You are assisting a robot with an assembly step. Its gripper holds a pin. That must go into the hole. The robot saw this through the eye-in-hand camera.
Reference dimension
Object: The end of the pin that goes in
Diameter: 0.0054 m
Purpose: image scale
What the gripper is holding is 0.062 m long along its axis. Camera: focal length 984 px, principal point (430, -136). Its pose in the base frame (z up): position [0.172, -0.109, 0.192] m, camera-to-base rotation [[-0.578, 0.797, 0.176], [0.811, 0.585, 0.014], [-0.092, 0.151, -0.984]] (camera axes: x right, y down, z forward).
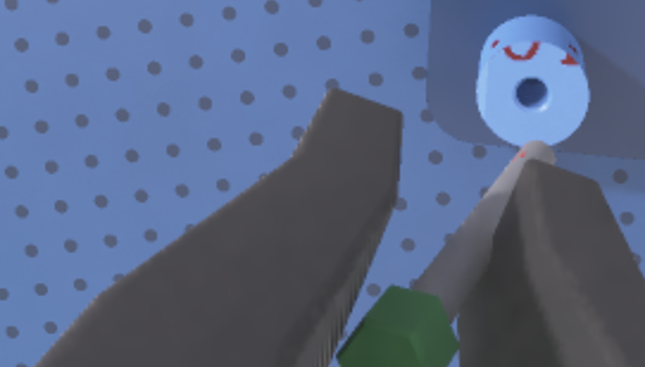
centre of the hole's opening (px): (532, 94)
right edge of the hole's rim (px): (548, 94)
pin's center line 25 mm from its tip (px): (493, 219)
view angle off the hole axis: 22°
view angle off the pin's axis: 22°
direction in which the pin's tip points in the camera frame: [0.33, -0.03, 0.94]
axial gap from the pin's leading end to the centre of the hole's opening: 23.8 mm
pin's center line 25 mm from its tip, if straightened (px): (541, 246)
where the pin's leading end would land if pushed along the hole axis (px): (535, 96)

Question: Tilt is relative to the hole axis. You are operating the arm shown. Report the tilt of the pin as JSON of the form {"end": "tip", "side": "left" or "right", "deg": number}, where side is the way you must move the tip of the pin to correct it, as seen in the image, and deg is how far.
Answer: {"end": "tip", "side": "left", "deg": 14}

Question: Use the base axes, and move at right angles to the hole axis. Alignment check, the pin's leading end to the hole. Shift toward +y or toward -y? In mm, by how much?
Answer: 0.6 mm -y

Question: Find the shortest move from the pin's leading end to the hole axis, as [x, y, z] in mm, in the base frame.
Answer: [0.2, -0.6, 0.0]

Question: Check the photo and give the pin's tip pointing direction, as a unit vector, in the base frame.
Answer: [-0.05, 0.26, -0.96]

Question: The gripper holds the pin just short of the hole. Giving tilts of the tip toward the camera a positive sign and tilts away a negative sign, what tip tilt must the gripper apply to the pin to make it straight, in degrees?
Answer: +7°

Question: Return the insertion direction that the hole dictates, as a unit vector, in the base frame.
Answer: [0.00, 0.00, -1.00]
